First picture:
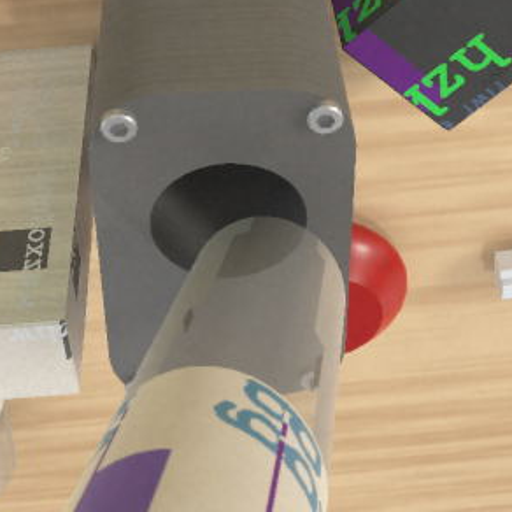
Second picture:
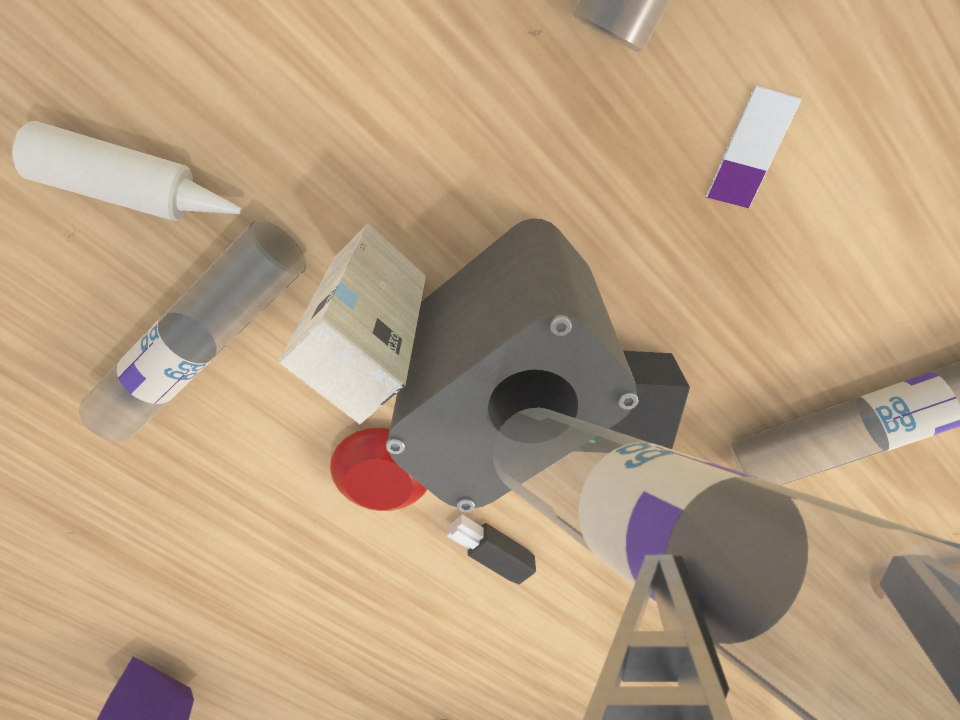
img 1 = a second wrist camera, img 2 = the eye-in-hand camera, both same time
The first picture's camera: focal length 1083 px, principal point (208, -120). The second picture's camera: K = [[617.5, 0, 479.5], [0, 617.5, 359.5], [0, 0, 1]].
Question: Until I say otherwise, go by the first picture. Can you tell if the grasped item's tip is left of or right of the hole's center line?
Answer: Right
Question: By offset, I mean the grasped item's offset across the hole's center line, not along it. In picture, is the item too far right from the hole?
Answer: Yes
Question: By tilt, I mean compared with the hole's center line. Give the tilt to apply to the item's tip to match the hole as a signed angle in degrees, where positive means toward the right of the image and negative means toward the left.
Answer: -9°
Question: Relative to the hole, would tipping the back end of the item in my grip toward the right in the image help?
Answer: Yes
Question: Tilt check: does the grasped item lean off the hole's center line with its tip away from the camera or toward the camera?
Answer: Away
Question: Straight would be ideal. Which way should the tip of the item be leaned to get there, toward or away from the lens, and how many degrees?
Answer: Toward the lens, 31°
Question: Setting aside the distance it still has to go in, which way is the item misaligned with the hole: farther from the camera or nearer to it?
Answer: Farther
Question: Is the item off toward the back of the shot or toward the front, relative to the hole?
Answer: Toward the back
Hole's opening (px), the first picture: (228, 222)
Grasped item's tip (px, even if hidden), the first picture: (267, 292)
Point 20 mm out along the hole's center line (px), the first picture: (235, 321)
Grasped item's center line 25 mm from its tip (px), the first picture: (248, 355)
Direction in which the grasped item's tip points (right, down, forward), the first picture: [0.16, 0.02, 0.99]
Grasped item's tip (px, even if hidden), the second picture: (533, 451)
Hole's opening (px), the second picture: (533, 407)
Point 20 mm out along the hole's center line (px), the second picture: (538, 451)
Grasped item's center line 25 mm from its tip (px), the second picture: (568, 469)
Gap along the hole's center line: 11 mm
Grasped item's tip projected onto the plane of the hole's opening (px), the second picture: (531, 428)
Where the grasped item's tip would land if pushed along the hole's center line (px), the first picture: (262, 243)
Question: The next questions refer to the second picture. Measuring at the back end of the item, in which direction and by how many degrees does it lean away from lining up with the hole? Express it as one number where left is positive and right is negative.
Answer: -19°
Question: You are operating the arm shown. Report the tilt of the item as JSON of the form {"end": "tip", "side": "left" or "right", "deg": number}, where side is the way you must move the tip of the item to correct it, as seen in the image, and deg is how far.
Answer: {"end": "tip", "side": "right", "deg": 19}
